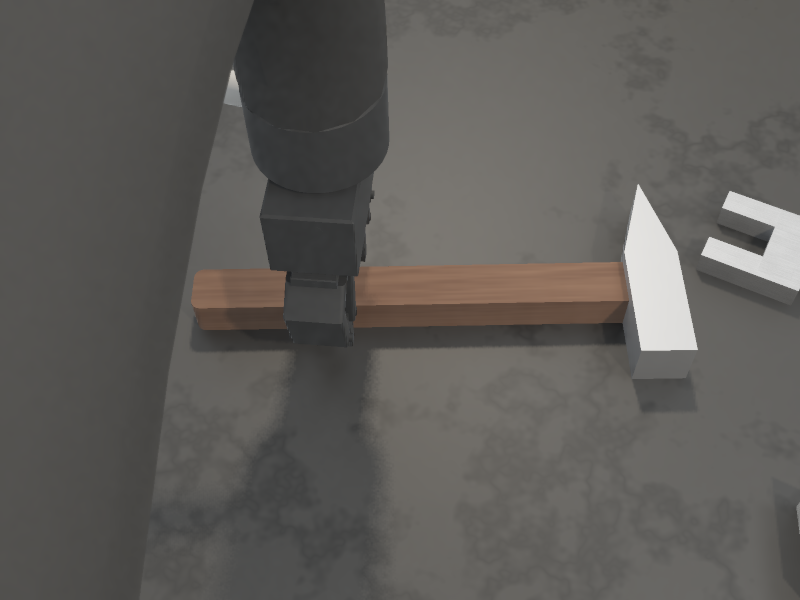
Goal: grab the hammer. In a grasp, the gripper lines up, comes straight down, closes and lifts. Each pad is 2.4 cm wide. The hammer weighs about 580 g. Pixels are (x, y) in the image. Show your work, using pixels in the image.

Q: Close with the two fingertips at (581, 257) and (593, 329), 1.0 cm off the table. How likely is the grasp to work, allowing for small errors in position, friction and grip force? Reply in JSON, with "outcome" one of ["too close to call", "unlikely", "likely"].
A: Way in: clear.
The fingers overlap it by 1.1 cm from their tips.
Width at the pads: 2.4 cm
Once gripped, the pads press on it head-on.
Weight: about 580 g
Center of mass: (621, 294), 1.7 cm horizontally from the middle of where it's gripped
The pads can hold that.
Answer: {"outcome": "likely"}
